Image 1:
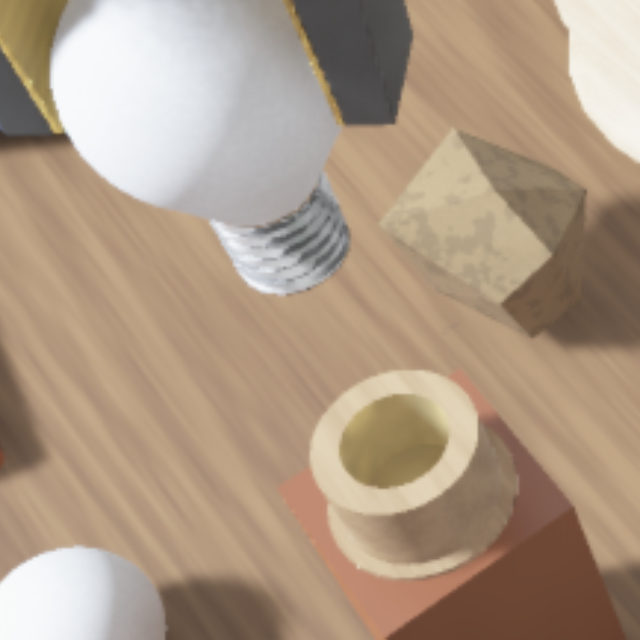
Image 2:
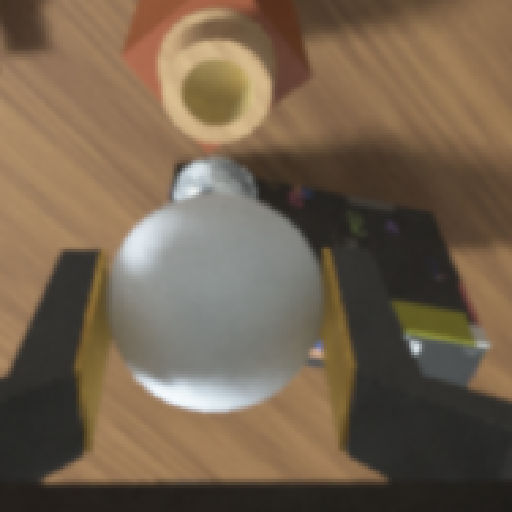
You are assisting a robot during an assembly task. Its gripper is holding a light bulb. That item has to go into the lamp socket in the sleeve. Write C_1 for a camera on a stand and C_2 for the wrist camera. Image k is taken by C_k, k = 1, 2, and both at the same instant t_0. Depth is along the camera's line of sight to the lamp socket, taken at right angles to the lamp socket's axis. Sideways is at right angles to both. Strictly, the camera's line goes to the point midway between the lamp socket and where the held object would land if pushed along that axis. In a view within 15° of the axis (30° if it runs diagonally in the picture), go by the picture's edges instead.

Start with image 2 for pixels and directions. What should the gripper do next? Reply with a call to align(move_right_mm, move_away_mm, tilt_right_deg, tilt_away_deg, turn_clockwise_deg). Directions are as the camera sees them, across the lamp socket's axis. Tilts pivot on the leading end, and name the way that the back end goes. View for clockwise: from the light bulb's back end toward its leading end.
align(0.0, 0.0, 0, 0, 0)
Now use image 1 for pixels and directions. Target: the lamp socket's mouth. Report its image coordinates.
(394, 440)
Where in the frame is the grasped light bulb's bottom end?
(295, 251)
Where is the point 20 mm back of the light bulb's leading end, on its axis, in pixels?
(240, 144)
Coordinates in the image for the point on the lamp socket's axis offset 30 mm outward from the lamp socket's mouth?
(330, 318)
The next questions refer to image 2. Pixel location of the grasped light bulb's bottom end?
(215, 191)
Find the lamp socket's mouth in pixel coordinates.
(216, 93)
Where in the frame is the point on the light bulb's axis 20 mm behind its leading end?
(215, 255)
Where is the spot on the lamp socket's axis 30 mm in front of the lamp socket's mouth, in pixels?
(215, 154)
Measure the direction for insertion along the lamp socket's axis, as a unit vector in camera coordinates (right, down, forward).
[0.00, -0.57, 0.82]
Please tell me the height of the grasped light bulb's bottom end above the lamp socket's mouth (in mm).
44.4
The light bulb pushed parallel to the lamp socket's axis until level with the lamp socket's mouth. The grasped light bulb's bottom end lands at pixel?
(217, 93)
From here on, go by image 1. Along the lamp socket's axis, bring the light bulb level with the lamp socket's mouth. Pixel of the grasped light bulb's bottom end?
(394, 440)
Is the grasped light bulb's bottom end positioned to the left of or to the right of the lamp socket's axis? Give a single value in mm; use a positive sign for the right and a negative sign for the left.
0.0
